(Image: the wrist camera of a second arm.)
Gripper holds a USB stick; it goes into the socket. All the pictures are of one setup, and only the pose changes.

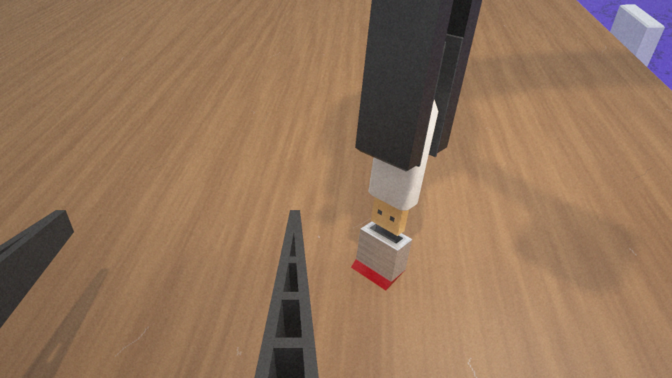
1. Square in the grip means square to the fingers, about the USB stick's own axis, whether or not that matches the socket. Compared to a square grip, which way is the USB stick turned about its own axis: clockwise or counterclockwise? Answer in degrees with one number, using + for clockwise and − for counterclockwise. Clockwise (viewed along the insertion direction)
1
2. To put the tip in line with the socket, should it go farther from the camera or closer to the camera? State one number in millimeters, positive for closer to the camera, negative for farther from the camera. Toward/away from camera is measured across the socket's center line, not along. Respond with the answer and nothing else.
0
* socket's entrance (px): (386, 233)

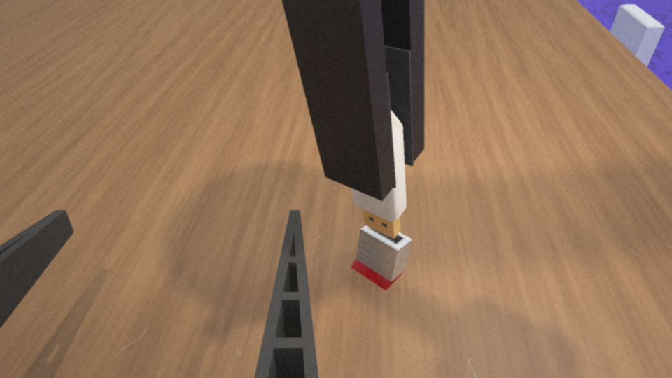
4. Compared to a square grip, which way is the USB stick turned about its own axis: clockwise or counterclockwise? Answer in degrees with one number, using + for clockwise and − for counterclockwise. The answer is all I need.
0
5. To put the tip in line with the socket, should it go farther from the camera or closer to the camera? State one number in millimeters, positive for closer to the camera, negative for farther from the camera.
-4
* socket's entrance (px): (386, 233)

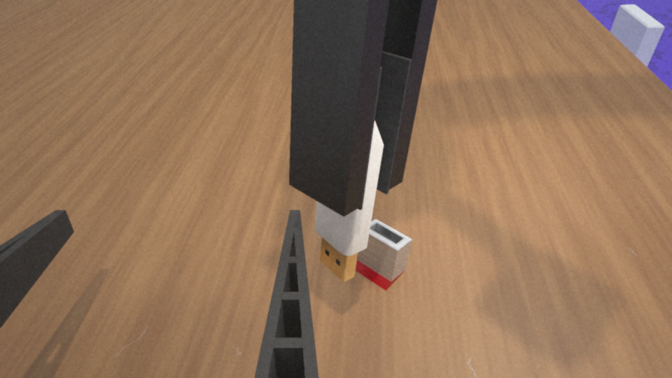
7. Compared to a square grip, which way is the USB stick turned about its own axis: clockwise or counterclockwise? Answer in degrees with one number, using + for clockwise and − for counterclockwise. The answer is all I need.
9
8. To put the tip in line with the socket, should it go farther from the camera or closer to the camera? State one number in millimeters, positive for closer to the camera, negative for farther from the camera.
-25
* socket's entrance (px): (386, 233)

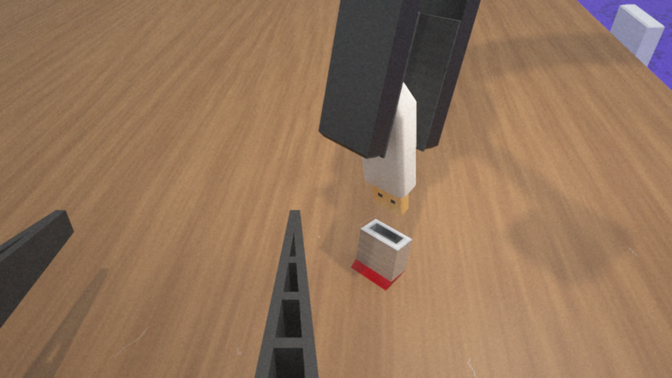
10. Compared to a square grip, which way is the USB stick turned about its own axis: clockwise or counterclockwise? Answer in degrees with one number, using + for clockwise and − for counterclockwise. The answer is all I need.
-9
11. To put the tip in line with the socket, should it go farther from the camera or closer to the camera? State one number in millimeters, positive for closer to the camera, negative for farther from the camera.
2
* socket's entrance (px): (386, 233)

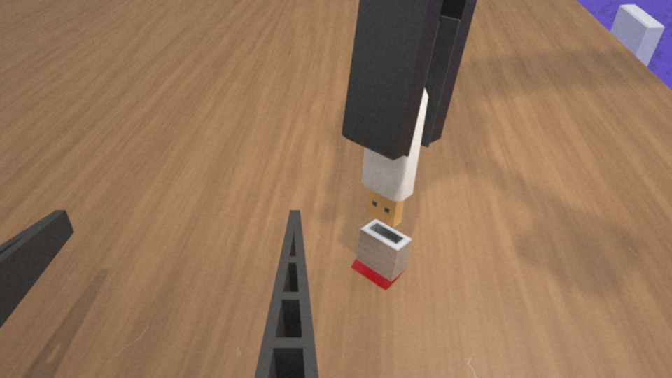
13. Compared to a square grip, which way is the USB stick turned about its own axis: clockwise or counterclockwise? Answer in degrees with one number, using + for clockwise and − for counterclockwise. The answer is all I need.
2
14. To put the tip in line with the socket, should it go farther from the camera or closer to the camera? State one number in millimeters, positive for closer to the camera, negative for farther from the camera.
-3
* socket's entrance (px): (386, 233)

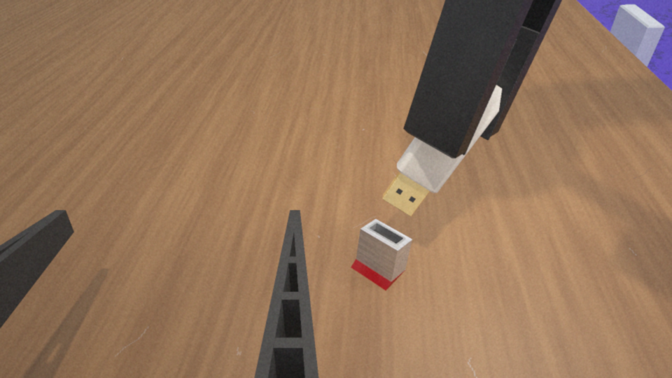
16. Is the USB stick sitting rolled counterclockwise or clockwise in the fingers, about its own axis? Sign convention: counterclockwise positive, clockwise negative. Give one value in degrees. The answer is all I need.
28
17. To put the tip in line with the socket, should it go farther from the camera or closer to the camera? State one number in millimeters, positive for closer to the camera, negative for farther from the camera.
4
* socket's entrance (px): (386, 233)
